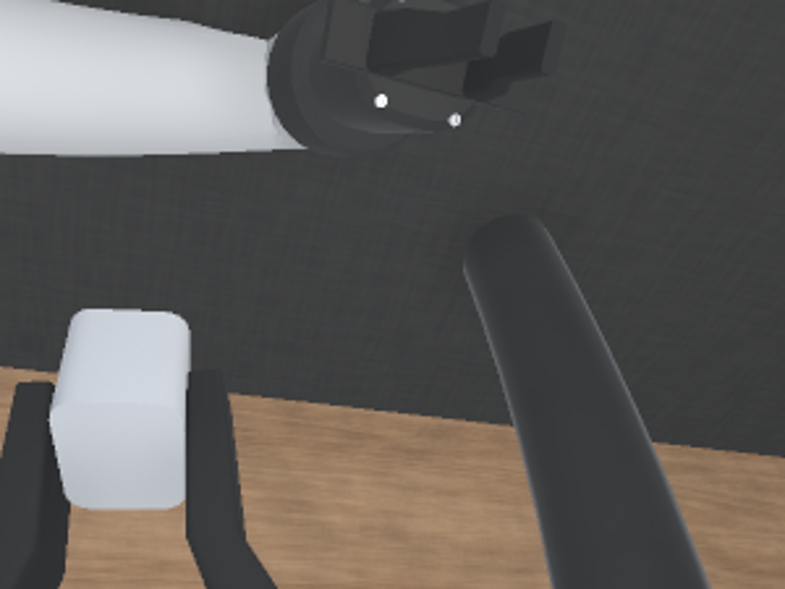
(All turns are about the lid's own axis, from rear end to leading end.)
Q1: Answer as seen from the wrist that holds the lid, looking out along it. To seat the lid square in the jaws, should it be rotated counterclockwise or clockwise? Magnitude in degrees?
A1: counterclockwise, 8°
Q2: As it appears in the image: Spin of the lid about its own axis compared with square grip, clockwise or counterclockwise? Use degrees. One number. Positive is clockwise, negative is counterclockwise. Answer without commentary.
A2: 8
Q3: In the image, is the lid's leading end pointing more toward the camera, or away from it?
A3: away
